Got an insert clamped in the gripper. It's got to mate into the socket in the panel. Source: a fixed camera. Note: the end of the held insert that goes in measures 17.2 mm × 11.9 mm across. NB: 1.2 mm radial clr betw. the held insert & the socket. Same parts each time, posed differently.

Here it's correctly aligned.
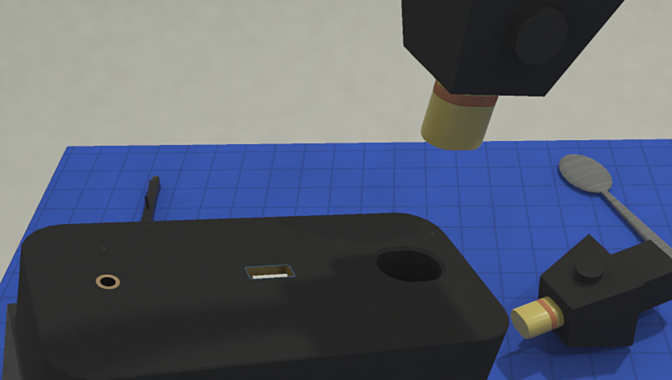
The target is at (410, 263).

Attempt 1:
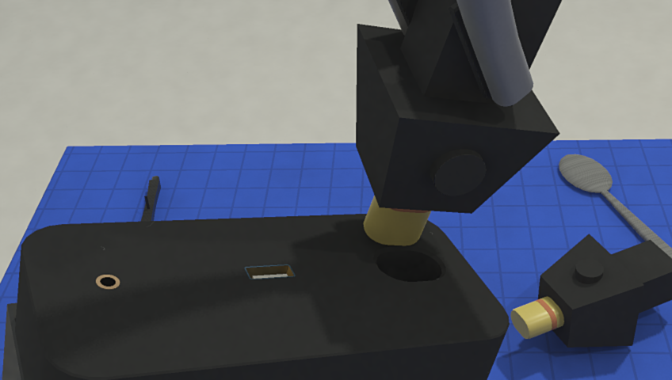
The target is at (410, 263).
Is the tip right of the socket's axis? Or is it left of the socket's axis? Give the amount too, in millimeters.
Left, 7.9 mm

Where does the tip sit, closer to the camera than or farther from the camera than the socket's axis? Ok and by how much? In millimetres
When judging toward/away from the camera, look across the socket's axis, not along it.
Farther, 8.2 mm

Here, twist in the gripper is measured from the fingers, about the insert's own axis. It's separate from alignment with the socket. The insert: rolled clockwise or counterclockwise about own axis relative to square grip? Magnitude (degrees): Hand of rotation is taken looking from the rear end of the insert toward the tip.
Clockwise, 17°
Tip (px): (390, 231)

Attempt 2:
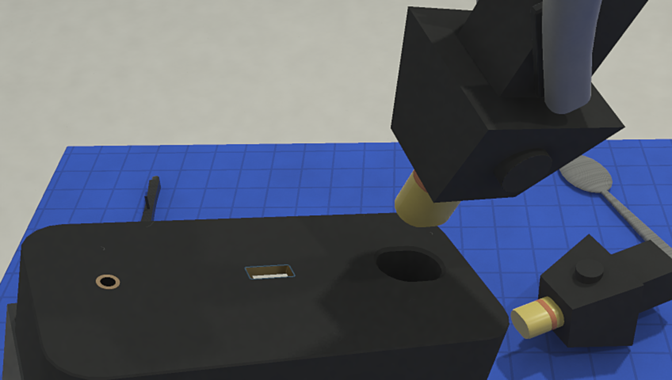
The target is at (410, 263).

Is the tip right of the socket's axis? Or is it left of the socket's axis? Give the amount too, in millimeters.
Left, 1.7 mm

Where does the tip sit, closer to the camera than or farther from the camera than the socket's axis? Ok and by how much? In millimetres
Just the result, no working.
Farther, 3.9 mm

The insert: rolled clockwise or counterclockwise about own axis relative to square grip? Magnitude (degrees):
0°
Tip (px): (420, 210)

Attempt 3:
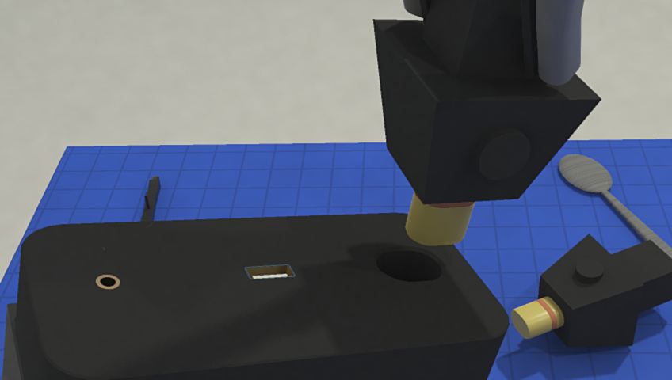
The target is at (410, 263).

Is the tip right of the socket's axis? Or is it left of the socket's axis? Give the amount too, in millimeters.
Right, 3.8 mm

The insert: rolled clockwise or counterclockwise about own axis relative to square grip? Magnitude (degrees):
Clockwise, 30°
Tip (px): (434, 232)

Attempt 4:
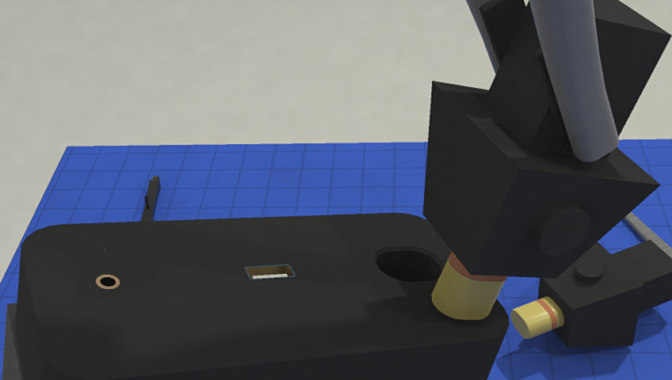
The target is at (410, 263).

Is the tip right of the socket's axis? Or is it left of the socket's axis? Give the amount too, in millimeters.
Right, 16.4 mm

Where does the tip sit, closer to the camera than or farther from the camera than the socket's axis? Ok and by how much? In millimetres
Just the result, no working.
Closer, 13.4 mm

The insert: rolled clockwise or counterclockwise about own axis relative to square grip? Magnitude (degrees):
0°
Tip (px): (459, 306)
